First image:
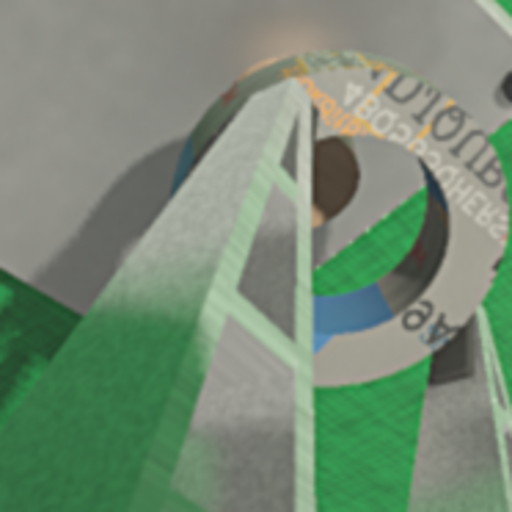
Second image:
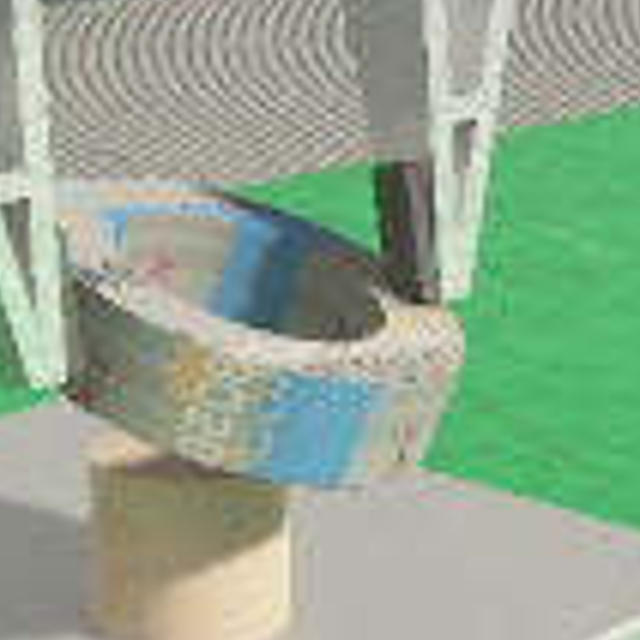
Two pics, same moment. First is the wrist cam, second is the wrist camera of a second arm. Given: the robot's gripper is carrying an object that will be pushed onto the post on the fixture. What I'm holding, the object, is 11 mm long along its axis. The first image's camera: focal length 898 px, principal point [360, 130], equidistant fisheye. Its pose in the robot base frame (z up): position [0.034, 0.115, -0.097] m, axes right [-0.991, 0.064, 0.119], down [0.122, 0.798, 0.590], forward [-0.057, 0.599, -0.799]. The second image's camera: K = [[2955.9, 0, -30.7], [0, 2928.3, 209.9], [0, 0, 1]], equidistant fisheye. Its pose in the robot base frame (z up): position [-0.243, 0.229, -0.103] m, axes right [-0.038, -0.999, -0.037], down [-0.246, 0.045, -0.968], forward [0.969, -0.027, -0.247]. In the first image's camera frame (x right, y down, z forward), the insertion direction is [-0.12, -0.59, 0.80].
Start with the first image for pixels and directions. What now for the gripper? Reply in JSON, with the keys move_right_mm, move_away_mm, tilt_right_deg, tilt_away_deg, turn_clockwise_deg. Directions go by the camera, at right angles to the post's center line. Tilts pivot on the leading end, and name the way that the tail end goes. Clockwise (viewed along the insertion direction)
{"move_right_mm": -4.9, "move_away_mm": 2.2, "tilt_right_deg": -7, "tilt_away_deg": 18, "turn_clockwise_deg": 0}
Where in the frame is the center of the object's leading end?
[329, 206]
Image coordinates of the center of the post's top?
[292, 180]
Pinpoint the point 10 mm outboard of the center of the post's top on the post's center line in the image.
[297, 225]
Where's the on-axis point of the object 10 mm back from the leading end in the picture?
[344, 235]
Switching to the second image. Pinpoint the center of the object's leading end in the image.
[214, 374]
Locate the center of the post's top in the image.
[188, 448]
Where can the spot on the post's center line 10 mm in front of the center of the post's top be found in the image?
[186, 354]
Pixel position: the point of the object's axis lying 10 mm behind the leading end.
[246, 285]
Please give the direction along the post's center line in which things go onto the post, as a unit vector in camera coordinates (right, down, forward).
[0.04, 0.97, 0.25]
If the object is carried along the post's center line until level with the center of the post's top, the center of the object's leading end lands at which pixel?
[215, 463]
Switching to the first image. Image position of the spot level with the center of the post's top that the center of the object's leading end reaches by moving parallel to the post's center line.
[323, 164]
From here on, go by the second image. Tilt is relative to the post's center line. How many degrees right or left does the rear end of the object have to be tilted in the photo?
19° left.
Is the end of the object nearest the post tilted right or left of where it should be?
left
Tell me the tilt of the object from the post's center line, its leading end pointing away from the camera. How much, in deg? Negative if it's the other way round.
6
